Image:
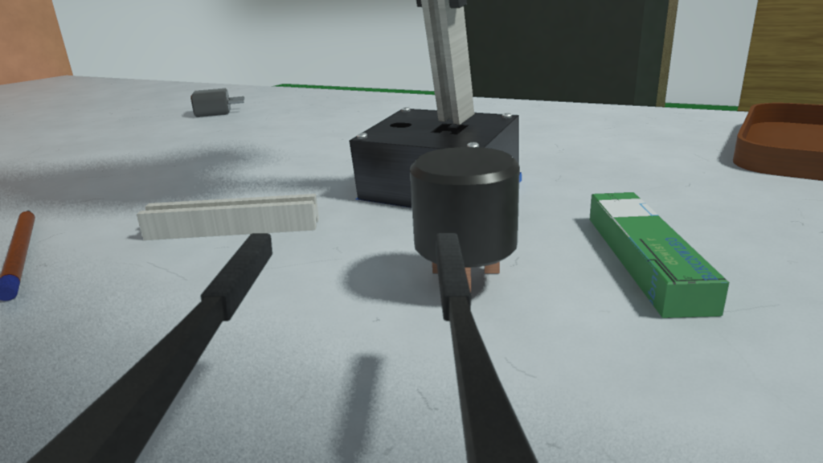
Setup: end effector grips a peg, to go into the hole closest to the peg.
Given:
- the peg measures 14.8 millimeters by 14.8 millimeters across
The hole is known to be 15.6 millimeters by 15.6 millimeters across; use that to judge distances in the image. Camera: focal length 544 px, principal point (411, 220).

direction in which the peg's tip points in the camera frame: [0.16, 0.82, 0.56]
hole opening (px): (449, 128)
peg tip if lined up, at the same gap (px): (449, 123)
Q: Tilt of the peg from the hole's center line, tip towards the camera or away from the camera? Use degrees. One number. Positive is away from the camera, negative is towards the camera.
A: +6.9
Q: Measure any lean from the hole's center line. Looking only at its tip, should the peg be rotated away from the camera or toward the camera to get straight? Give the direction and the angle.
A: Toward the camera, 6.9°
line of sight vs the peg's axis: 66.0°
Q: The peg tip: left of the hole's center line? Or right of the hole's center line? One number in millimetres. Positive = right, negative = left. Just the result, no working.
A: +4.2
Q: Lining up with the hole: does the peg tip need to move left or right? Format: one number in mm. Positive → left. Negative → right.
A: +4.2
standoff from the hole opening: 3.1 mm
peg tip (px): (456, 118)
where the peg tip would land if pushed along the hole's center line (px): (456, 123)
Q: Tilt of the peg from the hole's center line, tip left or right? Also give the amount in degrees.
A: right, 3.6°
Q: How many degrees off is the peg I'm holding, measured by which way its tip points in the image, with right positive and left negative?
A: 3.6°
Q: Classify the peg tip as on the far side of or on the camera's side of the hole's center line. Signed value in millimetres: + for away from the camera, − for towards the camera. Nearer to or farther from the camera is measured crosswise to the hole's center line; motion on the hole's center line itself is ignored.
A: +9.0
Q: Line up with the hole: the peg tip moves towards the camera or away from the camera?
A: towards
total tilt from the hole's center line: 7.8°
